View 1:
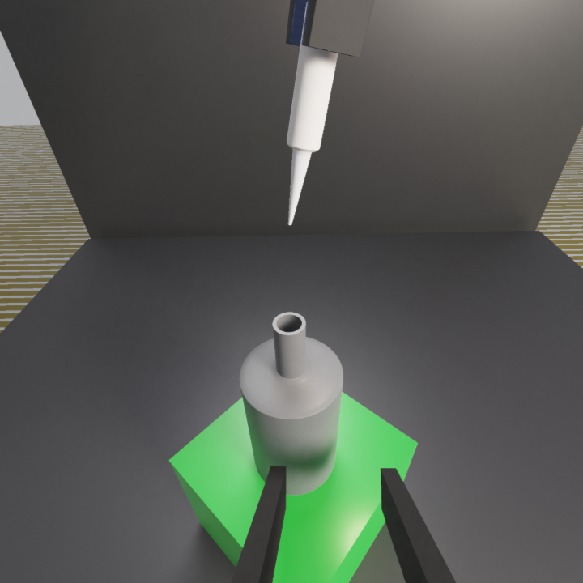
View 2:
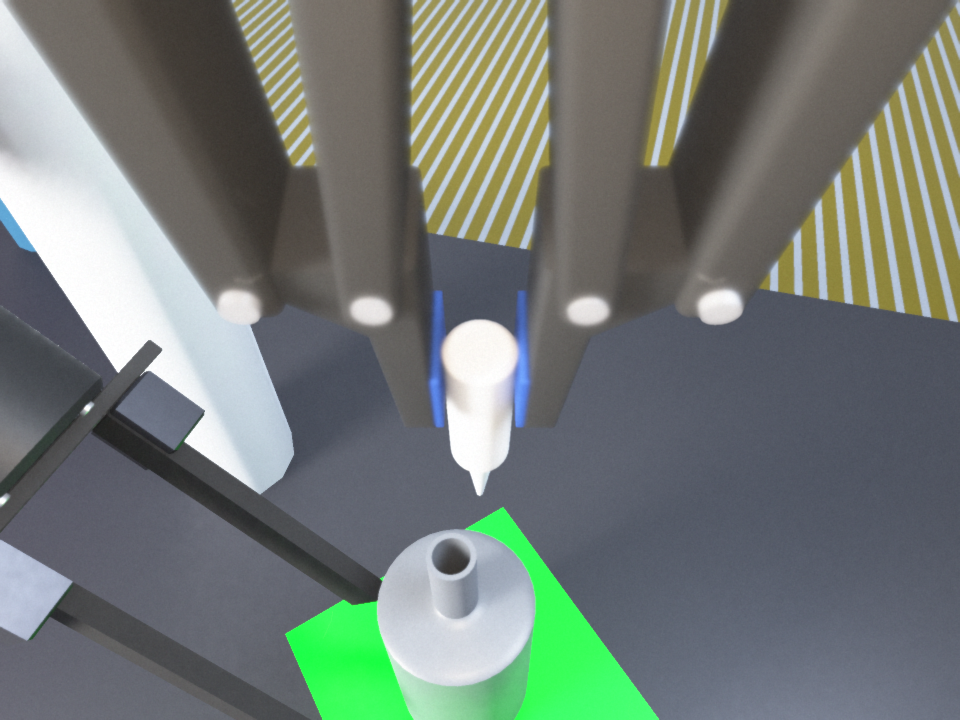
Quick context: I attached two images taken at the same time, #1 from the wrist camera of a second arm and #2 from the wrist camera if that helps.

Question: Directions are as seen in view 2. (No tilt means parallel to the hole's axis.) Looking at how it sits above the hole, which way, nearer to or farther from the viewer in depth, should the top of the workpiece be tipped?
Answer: Away from the viewer

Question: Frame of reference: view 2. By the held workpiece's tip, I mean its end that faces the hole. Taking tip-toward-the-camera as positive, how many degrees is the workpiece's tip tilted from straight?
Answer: -12 degrees

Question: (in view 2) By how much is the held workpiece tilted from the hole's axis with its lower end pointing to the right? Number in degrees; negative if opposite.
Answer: 0

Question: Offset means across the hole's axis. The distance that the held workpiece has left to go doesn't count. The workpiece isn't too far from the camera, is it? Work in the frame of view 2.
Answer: No, it isn't.

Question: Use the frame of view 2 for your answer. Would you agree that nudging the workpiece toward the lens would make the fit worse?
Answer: Yes
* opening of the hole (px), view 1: (289, 323)
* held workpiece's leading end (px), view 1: (289, 224)
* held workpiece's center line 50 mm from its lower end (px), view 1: (313, 82)
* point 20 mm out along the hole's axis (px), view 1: (287, 288)
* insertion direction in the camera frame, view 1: [0.02, 0.79, 0.61]
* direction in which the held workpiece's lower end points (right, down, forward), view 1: [-0.17, 0.82, 0.55]
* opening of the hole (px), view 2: (451, 556)
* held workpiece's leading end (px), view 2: (480, 492)
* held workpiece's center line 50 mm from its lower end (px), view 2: (480, 404)
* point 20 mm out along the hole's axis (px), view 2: (447, 524)
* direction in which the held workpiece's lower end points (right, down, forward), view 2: [0.00, 0.49, 0.87]
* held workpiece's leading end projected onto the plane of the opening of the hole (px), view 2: (482, 569)
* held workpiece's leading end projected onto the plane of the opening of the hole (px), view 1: (292, 308)

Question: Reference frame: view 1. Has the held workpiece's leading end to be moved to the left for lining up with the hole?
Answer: yes

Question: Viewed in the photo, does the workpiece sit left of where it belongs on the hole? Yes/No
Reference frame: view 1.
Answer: No

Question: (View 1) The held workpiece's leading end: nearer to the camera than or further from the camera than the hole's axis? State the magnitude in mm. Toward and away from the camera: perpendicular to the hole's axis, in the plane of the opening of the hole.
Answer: further, 10.2 mm

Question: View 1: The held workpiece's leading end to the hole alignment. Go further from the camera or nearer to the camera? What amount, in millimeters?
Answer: nearer, 10.2 mm
